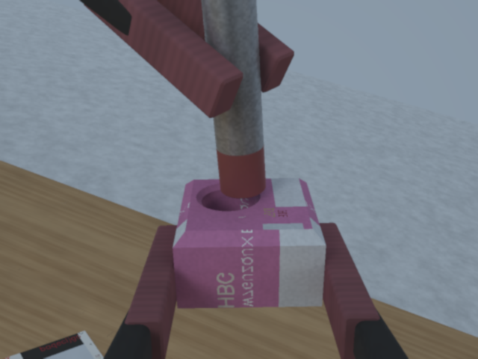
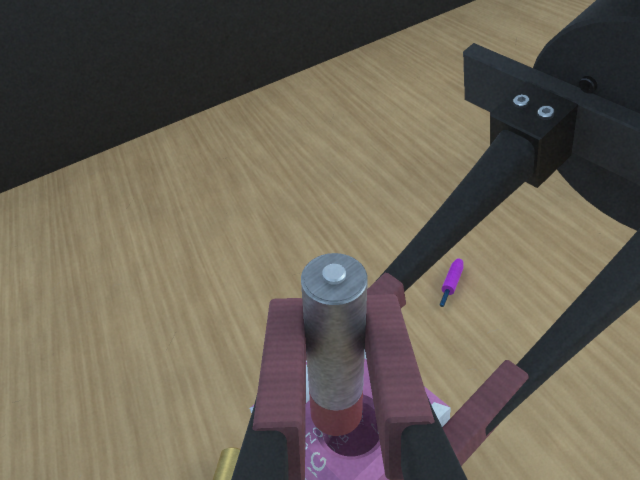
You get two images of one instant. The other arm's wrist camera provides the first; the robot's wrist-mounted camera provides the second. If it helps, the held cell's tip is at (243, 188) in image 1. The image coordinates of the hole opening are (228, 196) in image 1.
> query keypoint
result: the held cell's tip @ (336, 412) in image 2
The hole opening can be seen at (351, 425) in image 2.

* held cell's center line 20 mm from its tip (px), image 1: (236, 105)
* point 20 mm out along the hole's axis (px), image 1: (226, 111)
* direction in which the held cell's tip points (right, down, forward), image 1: [0.07, 0.88, 0.47]
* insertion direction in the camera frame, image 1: [0.01, 0.91, 0.41]
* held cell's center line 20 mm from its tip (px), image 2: (335, 359)
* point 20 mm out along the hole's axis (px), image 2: (342, 373)
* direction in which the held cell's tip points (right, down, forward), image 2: [0.03, 0.67, 0.74]
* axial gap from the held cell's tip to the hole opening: 1.6 mm
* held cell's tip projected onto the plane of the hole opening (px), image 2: (337, 416)
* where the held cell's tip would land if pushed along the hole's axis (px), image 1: (243, 194)
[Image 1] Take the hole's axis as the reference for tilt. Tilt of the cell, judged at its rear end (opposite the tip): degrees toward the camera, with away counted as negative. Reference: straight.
4°
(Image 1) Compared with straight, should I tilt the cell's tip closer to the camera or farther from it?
Closer to the camera.
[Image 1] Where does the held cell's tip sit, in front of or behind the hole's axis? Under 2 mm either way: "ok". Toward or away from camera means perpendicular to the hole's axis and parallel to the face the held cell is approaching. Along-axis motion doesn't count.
ok
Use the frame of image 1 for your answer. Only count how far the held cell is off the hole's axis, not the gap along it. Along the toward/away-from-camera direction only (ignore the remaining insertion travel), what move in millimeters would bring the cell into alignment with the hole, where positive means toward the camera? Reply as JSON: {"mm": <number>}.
{"mm": 0.7}
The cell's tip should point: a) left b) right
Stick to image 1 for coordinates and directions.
a
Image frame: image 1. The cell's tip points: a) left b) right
b
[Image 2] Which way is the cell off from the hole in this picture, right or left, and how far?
Left, 2.5 mm
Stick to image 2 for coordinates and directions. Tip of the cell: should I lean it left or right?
Right.
